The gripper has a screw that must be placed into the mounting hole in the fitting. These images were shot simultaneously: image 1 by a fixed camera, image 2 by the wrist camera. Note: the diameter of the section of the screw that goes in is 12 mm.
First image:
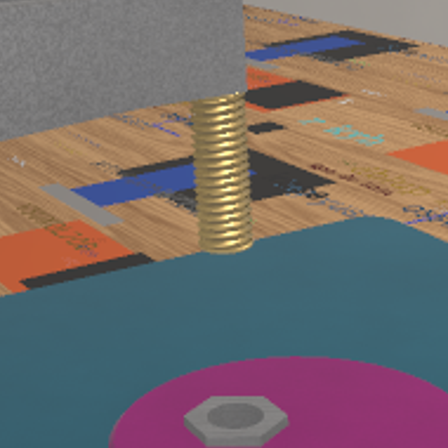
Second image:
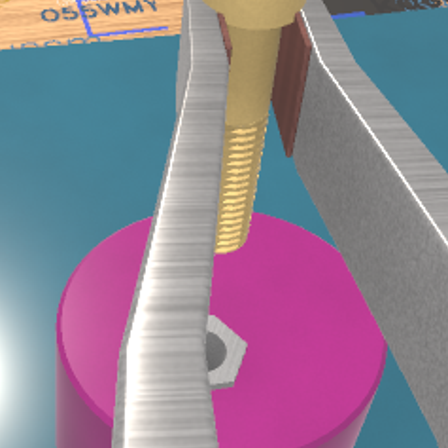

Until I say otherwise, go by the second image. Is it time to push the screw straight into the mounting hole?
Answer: Yes. It's lined up and straight, so slide it straight in.
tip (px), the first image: (226,245)
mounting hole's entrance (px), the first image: (235,415)
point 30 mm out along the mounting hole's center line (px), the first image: (227,286)
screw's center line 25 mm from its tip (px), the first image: (219,131)
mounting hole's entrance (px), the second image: (199,350)
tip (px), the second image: (218,233)
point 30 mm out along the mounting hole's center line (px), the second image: (213,264)
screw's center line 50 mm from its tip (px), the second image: (247,29)
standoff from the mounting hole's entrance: 39 mm
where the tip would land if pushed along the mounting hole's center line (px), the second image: (199,350)
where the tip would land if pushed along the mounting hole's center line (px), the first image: (235,415)

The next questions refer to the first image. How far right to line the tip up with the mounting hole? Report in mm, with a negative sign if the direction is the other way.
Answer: 0
